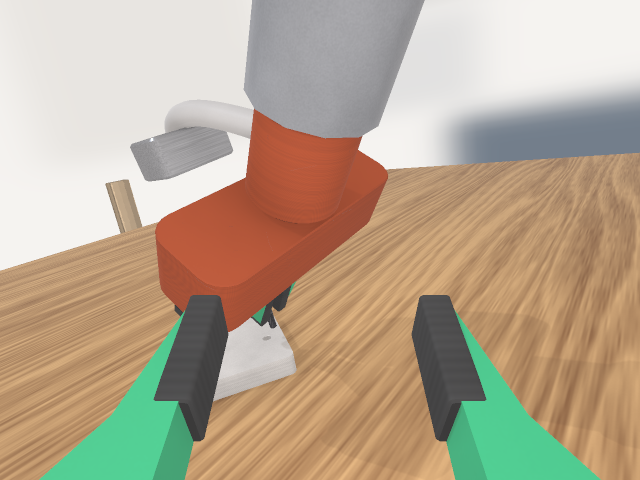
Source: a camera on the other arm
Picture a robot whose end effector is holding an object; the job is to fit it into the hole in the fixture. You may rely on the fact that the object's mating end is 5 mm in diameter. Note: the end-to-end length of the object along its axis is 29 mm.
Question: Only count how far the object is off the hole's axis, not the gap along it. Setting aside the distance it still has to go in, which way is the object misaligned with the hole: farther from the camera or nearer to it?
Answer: Nearer
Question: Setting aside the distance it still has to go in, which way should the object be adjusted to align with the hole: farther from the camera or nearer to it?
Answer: Farther
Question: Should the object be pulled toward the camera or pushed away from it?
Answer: pushed
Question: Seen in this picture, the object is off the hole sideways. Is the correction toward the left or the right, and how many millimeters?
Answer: Toward the left, 6.2 mm
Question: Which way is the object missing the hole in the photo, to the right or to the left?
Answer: It's missing it to the right.
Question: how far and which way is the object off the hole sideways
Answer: 6.2 mm right
